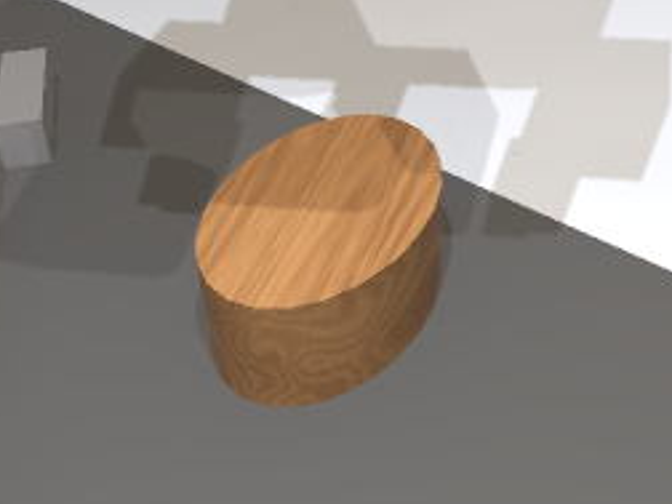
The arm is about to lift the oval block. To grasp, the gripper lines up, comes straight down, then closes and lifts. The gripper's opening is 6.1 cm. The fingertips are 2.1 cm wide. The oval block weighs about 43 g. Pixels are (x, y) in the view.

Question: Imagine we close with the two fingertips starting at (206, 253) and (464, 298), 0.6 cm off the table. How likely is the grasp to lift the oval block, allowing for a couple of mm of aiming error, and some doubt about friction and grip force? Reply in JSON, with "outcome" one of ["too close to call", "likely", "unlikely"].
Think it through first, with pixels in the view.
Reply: Way in: clear.
The fingers overlap it by 1.8 cm from their tips.
Width at the pads: 4.6 cm
Once gripped, the pads press on it head-on.
Weight: about 43 g
Center of mass: (327, 247), 0.1 cm horizontally from the middle of where it's gripped
The pads can hold that.
Answer: {"outcome": "likely"}
